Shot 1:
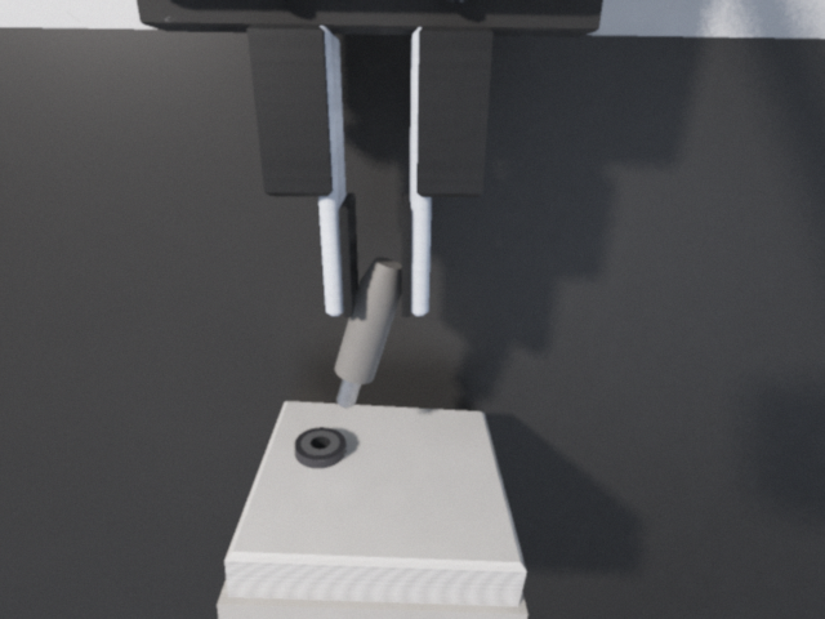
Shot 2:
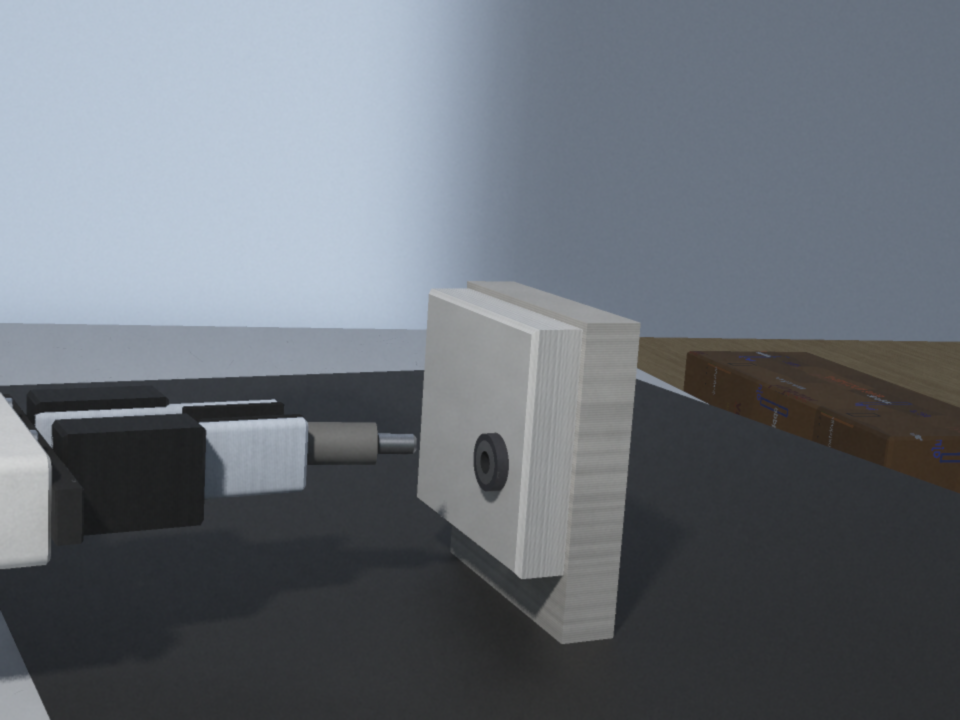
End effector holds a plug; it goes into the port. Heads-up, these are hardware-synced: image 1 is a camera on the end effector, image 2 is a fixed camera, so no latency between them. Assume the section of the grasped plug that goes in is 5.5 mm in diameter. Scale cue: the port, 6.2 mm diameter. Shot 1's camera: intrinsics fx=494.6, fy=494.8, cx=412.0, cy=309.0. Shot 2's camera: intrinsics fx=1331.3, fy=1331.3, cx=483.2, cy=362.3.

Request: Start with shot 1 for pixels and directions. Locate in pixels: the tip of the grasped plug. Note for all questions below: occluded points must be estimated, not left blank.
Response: (344, 404)

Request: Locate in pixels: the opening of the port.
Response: (320, 442)

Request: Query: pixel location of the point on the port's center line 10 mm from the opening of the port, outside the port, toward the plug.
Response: (320, 416)

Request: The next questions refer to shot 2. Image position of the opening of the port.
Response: (485, 462)

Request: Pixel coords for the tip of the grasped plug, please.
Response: (415, 444)

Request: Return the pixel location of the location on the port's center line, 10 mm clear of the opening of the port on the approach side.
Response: (451, 464)

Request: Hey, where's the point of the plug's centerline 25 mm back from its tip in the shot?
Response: (322, 443)

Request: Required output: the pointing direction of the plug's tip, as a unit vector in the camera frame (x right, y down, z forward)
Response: [0.98, 0.02, 0.20]

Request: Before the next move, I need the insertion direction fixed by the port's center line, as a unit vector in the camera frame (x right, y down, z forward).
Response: [0.91, -0.02, 0.41]

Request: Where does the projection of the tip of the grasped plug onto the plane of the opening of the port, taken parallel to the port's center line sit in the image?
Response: (474, 441)

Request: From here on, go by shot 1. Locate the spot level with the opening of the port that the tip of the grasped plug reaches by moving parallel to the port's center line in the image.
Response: (343, 452)

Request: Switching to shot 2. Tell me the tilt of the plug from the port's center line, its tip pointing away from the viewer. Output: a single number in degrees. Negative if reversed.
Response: -13

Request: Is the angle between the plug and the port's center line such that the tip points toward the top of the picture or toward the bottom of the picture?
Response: Down

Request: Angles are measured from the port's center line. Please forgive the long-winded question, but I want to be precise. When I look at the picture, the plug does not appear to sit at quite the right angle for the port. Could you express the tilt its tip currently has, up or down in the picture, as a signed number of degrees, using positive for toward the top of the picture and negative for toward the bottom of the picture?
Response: -3°

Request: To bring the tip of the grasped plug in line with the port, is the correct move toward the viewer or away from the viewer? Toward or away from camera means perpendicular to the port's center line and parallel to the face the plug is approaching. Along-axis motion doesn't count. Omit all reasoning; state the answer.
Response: Toward

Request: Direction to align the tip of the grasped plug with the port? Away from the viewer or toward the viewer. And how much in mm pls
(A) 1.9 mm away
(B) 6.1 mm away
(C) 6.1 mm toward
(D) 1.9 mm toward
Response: C
